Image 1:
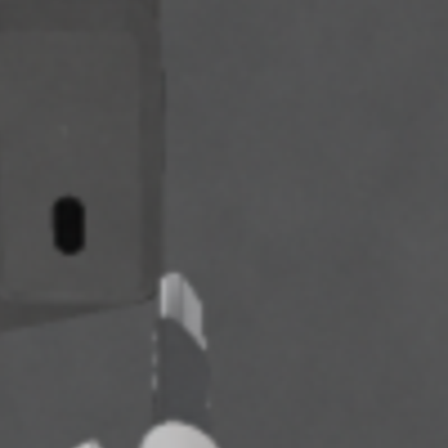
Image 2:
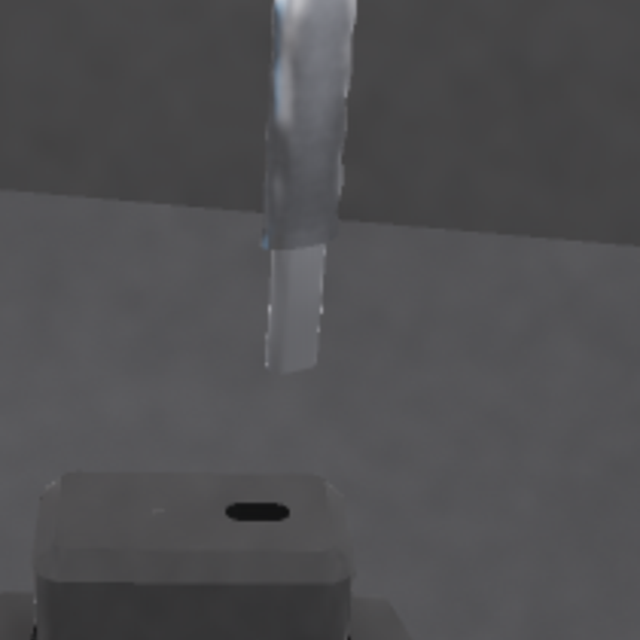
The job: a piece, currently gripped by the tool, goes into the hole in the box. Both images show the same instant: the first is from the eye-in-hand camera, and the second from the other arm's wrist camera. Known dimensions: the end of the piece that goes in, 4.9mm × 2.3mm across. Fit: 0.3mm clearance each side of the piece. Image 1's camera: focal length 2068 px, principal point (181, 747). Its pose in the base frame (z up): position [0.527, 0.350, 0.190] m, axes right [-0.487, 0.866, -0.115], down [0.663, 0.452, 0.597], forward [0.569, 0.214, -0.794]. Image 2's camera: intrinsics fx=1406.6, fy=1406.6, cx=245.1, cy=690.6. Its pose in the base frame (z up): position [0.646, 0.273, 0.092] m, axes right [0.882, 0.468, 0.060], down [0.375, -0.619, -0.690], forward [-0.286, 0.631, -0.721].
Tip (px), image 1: (181, 296)
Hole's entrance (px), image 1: (68, 225)
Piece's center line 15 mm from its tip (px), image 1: (182, 372)
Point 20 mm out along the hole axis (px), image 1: (59, 318)
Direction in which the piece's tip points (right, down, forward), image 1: [-0.01, -0.59, 0.81]
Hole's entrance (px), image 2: (257, 512)
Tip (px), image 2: (291, 365)
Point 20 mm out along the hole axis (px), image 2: (267, 292)
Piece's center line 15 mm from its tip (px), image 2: (302, 196)
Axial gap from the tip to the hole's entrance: 8.9 mm
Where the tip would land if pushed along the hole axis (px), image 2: (285, 454)
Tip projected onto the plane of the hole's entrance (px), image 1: (180, 257)

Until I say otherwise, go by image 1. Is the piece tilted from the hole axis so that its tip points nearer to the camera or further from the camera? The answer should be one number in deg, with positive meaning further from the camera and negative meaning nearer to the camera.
0

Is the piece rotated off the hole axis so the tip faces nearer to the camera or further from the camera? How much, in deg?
0 degrees

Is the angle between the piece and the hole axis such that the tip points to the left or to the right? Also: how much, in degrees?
0 degrees

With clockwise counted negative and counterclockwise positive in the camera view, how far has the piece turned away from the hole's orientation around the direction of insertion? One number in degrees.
+29°

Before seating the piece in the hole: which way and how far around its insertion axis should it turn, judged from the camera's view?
clockwise 29°

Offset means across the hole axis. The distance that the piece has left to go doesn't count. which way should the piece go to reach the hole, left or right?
left

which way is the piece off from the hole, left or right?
right

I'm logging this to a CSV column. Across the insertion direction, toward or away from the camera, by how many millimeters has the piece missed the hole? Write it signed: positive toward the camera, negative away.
-2.4

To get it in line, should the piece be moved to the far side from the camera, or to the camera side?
To the camera side, 2.4 mm.
